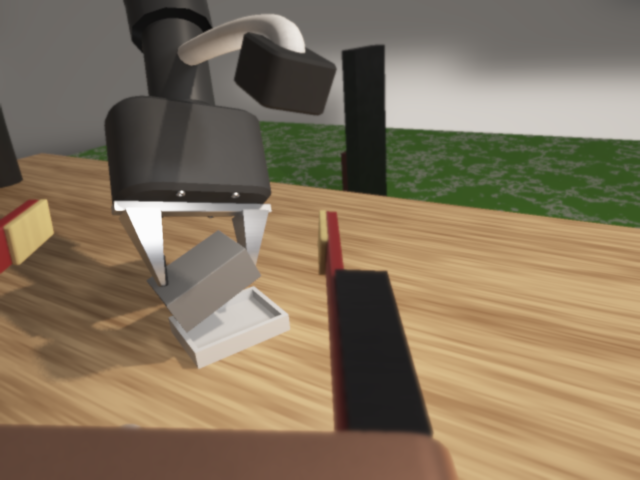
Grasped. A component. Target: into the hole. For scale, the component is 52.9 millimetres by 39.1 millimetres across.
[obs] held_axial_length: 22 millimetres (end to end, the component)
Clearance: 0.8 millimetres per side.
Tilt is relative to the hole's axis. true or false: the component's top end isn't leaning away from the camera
true
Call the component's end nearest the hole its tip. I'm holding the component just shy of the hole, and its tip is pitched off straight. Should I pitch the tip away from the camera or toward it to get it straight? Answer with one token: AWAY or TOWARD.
TOWARD
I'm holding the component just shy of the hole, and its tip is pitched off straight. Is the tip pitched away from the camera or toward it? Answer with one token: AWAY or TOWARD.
AWAY
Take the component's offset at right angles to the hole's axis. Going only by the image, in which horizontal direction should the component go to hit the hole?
Rightward
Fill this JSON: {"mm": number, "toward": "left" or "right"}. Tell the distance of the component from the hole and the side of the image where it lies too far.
{"mm": 6.5, "toward": "left"}
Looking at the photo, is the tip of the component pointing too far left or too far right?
It's pointing too far right.
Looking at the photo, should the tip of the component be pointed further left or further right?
It should be pointed further left.
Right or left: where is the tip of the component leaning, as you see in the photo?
right
